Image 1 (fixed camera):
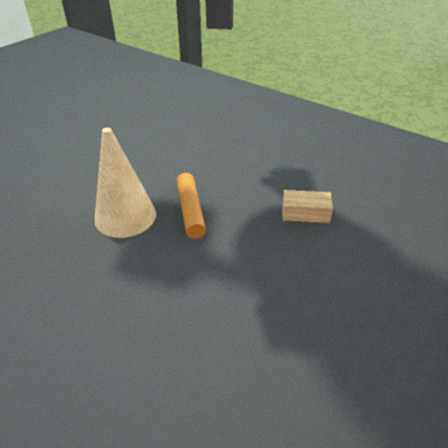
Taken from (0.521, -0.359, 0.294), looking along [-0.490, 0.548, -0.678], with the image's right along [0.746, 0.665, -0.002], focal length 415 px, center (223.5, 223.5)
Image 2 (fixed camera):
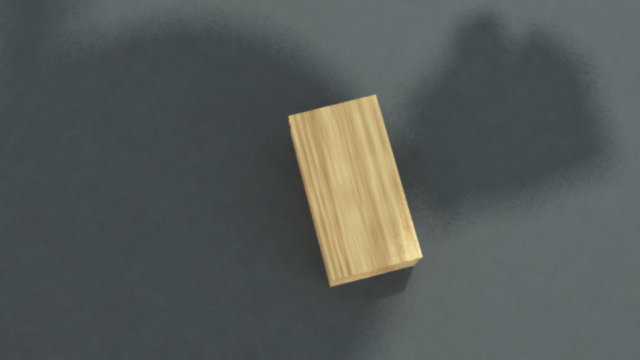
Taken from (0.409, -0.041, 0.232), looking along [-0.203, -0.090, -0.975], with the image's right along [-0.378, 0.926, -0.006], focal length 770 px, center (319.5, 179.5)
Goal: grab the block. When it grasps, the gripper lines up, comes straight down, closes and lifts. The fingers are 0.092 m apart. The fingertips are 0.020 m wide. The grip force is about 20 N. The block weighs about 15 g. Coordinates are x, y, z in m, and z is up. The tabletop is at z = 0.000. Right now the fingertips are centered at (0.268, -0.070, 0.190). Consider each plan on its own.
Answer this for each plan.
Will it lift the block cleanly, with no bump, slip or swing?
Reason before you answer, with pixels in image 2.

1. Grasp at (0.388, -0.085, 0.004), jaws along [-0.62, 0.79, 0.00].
Open fingertips: (65, 274) and (362, 191)
Their height above the table: 0.004 m
Way in: a finger hits the block at (360, 147).
Answer: No

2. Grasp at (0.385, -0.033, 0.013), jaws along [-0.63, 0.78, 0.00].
Open fingertips: (225, 332) and (535, 238)
Their height above the table: 0.013 m
Way in: clear.
The fingers overlap it by 0.007 m from their tips.
Width at the pads: 0.025 m
Once gripped, the pads press on it head-on.
Weight: about 15 g
Center of mass: (352, 192), 0.023 m horizontally from the middle of where it's gripped
The pads can hold that.
Answer: Yes

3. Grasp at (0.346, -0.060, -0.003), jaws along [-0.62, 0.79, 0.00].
Open fingertips: (204, 181) and (483, 104)
Their height above the table: -0.003 m
Way in: a finger hits the table at (479, 73).
Answer: No

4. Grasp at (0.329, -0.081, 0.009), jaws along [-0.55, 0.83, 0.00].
Open fingertips: (157, 84) and (449, 28)
Their height above the table: 0.009 m
Way in: clear.
Between the pads: nothing. They close 0.010 m to the side of it.
Answer: No

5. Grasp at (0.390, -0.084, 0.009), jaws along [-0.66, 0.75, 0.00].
Open fingertips: (63, 287) and (364, 185)
Their height above the table: 0.009 m
Way in: a finger hits the block at (359, 145).
Answer: No
